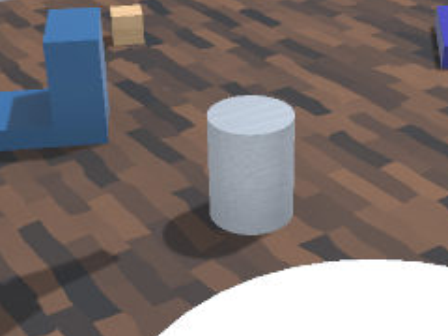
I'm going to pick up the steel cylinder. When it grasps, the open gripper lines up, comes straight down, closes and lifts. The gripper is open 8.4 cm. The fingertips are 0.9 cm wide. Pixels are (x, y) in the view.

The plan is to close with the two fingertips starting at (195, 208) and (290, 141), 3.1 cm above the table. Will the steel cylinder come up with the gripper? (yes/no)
yes
